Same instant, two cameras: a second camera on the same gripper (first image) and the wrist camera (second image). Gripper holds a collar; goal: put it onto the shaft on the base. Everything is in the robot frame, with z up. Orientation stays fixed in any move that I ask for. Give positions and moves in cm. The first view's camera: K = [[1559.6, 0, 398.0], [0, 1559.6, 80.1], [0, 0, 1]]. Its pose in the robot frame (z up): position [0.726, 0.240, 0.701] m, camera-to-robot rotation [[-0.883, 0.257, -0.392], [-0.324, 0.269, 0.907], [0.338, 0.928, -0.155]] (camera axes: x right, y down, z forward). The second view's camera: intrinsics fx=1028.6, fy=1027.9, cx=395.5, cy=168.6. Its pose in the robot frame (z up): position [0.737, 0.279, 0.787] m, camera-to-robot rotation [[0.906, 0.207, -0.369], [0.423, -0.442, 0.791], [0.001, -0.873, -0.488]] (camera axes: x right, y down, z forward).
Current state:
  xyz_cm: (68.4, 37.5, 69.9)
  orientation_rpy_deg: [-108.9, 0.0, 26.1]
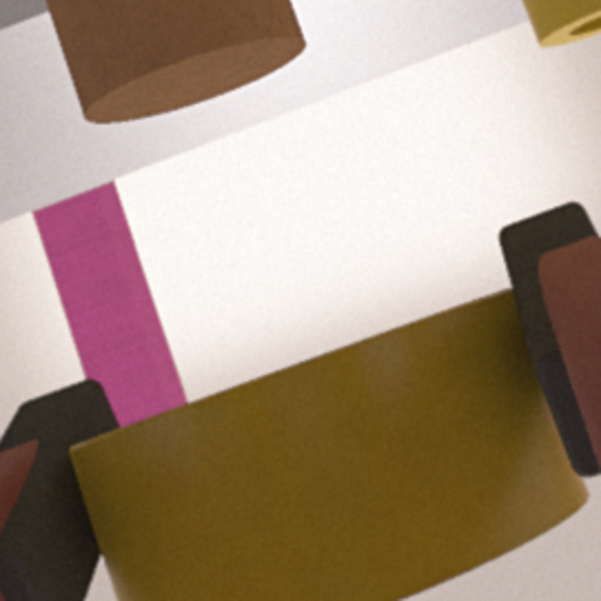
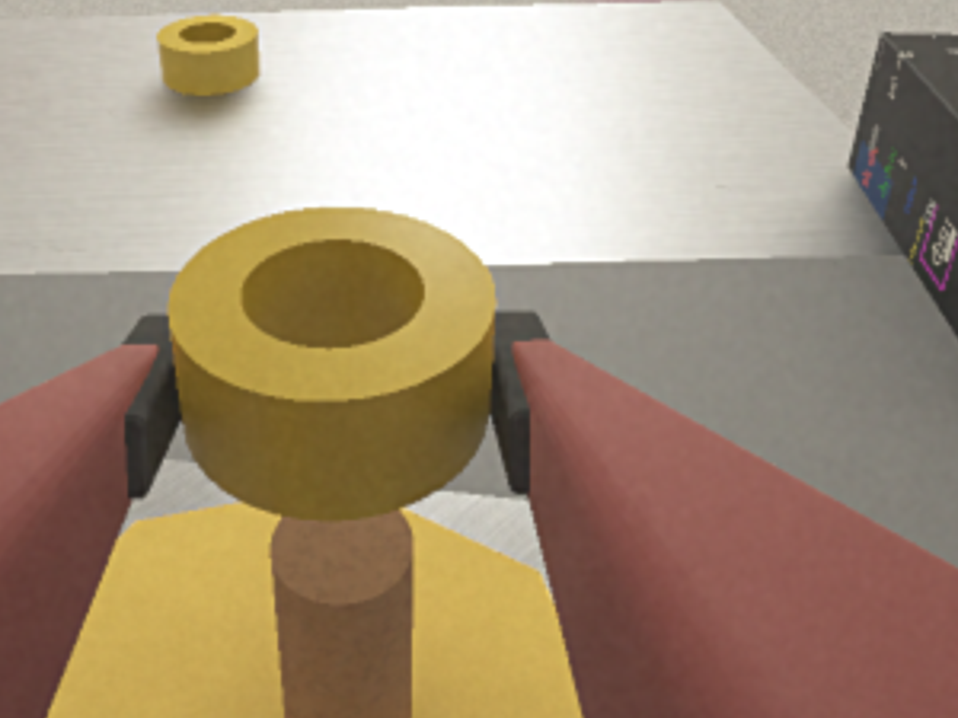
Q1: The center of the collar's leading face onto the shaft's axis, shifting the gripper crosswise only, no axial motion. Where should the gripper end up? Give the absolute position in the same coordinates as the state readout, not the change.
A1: (68.4, 37.5, 69.9)
